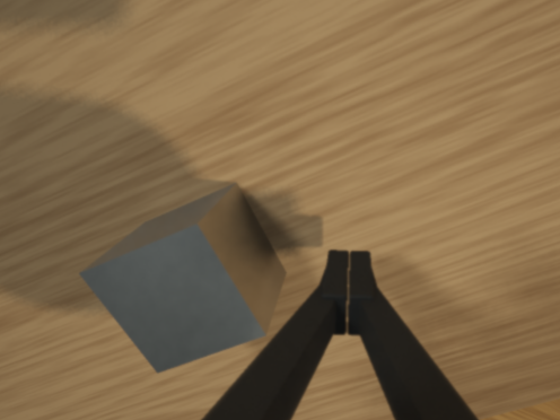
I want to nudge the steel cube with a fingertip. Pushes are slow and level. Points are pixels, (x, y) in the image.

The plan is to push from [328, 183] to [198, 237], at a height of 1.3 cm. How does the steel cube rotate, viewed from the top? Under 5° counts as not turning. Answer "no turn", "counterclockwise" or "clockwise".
counterclockwise
